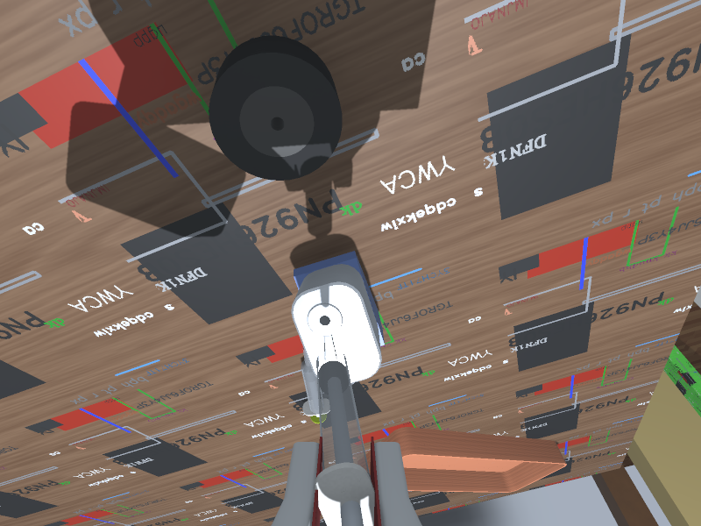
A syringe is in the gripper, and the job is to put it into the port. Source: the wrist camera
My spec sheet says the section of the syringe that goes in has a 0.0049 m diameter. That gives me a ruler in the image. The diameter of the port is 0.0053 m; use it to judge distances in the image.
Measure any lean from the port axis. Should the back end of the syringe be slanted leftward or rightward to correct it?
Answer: It should be slanted leftward.
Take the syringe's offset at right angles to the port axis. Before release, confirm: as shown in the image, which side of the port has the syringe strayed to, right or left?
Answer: Right
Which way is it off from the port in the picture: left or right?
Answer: Right
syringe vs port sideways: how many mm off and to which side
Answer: 3 mm, right
